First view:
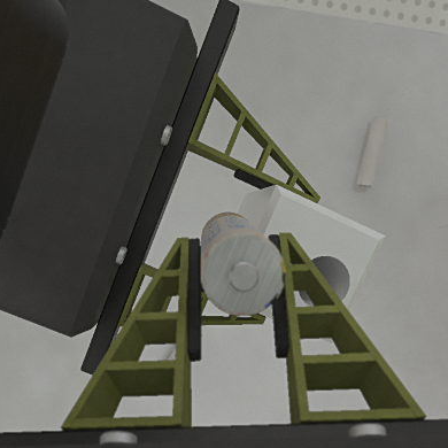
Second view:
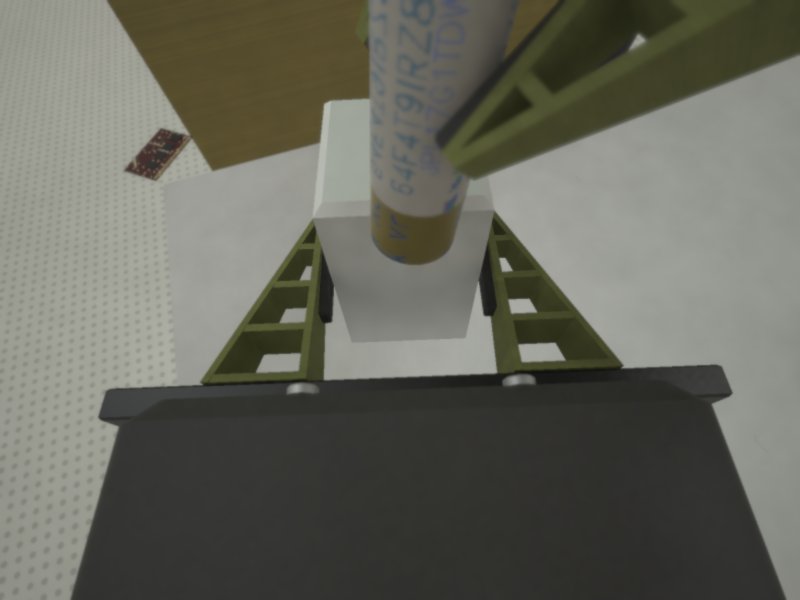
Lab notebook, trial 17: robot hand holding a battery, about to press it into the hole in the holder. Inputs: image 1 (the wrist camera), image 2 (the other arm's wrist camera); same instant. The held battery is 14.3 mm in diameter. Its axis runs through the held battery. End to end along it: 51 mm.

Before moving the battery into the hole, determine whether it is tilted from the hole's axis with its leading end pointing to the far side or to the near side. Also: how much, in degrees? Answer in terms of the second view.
far side, 1°
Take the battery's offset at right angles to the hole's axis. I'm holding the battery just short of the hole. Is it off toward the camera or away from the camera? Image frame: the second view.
It's off toward the camera.
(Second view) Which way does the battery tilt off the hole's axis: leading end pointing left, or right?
left
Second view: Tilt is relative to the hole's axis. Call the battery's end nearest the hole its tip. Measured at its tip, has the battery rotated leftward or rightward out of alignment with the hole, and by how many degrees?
Leftward, 5°
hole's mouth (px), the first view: x=323, y=283
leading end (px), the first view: x=227, y=239
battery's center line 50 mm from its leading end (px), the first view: x=243, y=275
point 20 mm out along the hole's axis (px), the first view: x=349, y=294
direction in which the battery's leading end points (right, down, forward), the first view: [-0.03, -0.33, 0.94]
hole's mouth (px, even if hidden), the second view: x=408, y=123
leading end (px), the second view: x=412, y=231
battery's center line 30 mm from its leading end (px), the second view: x=435, y=57
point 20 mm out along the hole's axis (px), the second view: x=405, y=20
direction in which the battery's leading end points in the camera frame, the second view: [-0.06, 0.49, 0.87]
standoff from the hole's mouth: 0.8 mm
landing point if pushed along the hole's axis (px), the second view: x=412, y=234
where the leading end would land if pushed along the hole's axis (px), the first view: x=227, y=239
